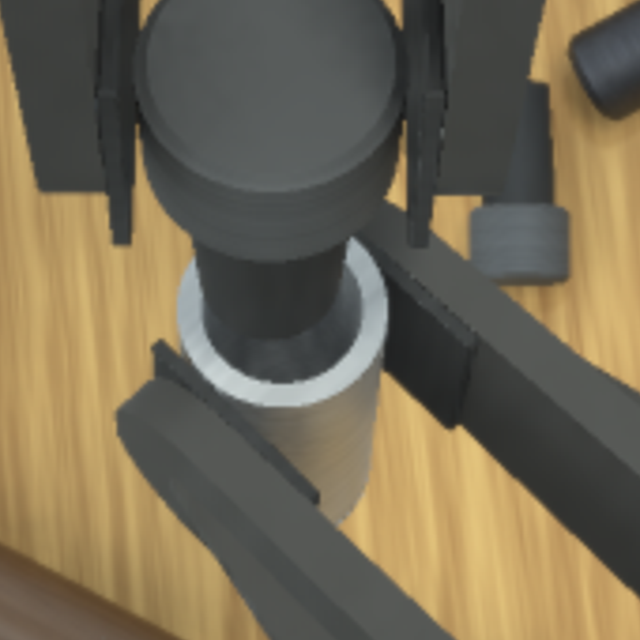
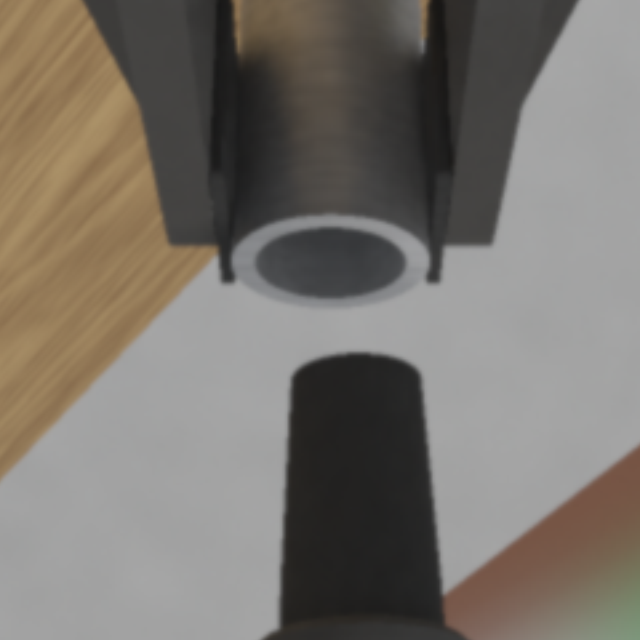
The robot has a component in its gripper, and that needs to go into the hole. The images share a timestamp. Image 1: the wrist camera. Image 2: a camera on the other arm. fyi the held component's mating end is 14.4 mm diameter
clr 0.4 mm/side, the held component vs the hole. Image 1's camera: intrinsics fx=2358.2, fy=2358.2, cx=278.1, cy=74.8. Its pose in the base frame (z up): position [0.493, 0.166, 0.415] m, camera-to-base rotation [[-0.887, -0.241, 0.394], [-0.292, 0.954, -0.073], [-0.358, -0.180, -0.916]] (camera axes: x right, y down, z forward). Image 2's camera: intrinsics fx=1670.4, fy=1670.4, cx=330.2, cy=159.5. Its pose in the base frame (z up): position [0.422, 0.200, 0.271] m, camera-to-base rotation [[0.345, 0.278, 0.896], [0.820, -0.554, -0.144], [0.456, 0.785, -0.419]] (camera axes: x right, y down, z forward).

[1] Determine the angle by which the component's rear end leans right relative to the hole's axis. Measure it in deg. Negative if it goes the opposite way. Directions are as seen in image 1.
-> 0
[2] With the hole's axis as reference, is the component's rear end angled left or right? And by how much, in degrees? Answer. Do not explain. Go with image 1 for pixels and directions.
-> 0°
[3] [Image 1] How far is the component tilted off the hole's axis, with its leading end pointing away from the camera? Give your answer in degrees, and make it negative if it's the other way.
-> 1
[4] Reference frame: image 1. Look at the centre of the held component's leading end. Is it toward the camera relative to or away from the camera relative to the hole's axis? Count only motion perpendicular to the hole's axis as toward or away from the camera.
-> Toward
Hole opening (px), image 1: (282, 307)
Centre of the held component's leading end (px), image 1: (270, 273)
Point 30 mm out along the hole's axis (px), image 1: (284, 163)
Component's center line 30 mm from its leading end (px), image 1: (270, 120)
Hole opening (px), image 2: (330, 264)
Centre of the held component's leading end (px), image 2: (356, 381)
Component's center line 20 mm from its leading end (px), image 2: (361, 587)
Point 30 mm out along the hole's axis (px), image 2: (330, 558)
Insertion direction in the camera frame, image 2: [0.00, -0.85, 0.52]
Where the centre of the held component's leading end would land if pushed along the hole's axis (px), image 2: (355, 260)
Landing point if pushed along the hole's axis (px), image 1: (269, 330)
